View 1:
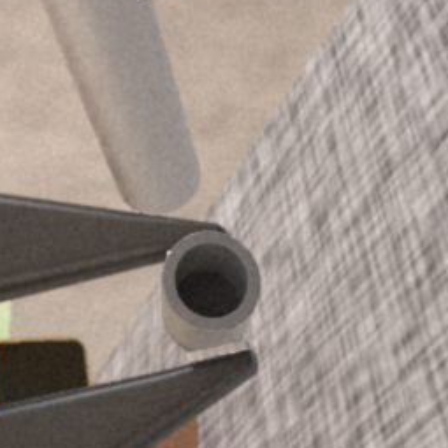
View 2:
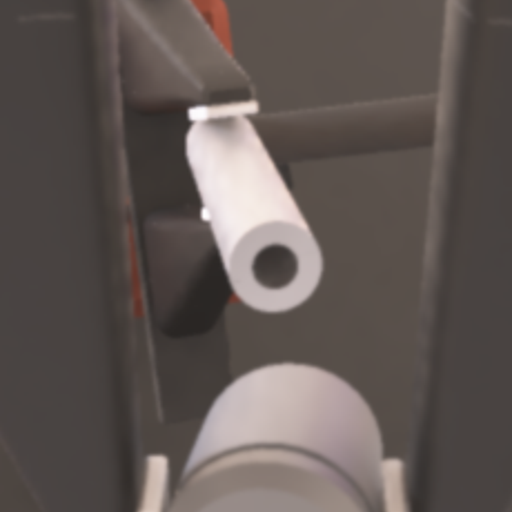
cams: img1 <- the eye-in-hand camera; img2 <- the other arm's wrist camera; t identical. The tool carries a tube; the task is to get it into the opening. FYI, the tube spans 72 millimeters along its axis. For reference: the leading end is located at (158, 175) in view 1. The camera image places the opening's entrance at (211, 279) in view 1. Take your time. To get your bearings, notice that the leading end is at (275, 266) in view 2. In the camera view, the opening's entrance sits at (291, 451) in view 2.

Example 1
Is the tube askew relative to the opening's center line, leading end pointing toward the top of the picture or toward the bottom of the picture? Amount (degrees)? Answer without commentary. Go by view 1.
11.8 degrees down
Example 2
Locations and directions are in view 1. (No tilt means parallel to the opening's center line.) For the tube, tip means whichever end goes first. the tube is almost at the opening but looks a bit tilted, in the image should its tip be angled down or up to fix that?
its tip should be angled up.
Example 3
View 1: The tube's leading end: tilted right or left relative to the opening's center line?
right
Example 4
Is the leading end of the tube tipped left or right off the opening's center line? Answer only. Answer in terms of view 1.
right
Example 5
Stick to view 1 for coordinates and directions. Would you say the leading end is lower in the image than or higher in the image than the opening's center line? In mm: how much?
5 mm higher
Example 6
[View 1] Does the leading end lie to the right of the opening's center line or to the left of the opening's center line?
left
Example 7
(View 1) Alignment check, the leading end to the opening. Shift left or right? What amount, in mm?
10 mm right
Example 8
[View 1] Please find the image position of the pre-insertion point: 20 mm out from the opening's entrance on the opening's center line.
(215, 256)
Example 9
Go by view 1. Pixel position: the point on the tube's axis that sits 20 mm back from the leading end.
(134, 109)
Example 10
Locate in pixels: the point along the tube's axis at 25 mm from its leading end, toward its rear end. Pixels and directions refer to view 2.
(253, 217)
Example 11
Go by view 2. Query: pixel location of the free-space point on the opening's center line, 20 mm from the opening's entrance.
(302, 399)
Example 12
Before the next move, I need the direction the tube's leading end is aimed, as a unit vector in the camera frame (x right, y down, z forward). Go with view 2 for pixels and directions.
[0.14, 0.50, -0.86]
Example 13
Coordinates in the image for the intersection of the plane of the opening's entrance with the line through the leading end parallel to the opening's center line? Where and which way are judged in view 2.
(235, 364)
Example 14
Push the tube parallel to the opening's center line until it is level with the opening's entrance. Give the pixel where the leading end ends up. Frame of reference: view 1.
(158, 256)
